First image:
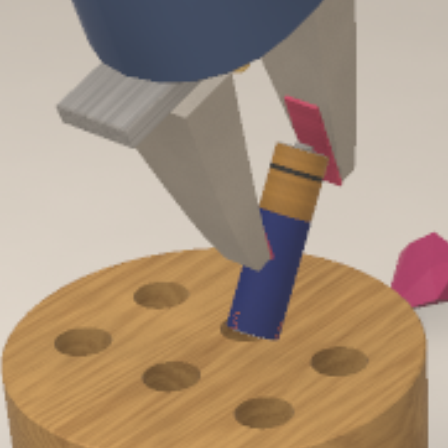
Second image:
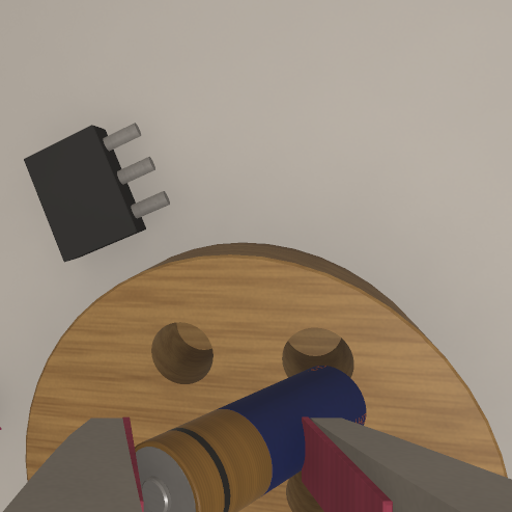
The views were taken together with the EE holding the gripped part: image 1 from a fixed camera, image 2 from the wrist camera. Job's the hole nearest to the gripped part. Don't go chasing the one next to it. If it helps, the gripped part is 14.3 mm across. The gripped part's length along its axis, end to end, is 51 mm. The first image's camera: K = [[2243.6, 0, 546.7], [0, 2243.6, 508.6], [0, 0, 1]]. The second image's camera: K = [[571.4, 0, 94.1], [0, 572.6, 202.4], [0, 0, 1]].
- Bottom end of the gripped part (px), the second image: [331, 401]
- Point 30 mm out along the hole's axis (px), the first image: [257, 315]
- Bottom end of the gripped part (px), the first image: [252, 333]
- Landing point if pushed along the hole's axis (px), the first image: [257, 414]
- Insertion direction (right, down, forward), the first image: [-0.02, 0.82, 0.57]
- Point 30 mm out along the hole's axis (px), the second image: [323, 404]
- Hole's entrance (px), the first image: [264, 412]
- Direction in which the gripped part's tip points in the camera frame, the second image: [0.76, -0.04, 0.65]
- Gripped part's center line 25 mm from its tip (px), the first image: [277, 241]
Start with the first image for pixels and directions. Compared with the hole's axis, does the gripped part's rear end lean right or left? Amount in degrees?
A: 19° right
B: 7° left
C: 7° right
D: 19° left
A
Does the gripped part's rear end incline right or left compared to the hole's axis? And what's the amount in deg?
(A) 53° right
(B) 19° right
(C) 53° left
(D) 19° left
B
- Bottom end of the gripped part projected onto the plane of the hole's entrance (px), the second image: [324, 365]
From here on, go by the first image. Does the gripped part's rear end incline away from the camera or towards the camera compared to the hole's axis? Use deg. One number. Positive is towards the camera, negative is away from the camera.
-24
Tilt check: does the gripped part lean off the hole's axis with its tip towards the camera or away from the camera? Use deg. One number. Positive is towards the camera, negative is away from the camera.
24
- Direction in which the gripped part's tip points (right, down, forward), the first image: [-0.28, 0.95, 0.14]
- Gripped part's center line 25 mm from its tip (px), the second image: [259, 439]
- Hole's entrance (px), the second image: [317, 361]
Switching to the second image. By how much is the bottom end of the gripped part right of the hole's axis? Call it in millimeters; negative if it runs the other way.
1.5
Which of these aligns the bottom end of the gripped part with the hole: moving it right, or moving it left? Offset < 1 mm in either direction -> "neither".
Left
